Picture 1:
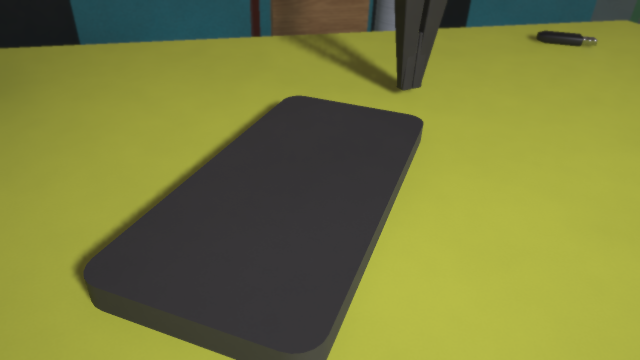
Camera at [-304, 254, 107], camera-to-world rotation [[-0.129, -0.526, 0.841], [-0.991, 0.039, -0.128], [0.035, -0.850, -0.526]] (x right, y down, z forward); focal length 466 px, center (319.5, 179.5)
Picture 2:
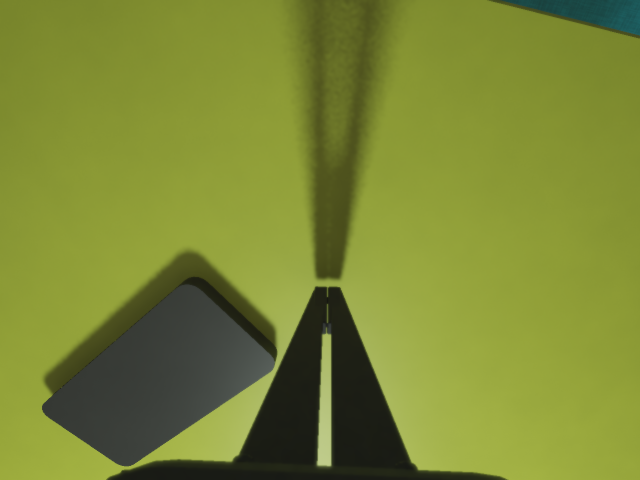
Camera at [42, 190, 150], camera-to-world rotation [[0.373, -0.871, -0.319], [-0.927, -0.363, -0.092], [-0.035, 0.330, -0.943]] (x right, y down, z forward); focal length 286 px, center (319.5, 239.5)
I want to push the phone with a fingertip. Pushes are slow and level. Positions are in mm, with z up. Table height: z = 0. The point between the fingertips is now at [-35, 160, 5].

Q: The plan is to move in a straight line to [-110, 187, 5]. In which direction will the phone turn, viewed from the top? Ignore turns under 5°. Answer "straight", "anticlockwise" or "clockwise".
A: clockwise

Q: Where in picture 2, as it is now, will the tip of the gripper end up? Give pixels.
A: [244, 371]

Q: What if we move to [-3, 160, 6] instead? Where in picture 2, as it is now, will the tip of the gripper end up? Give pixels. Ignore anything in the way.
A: [350, 244]

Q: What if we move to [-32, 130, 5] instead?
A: [376, 305]
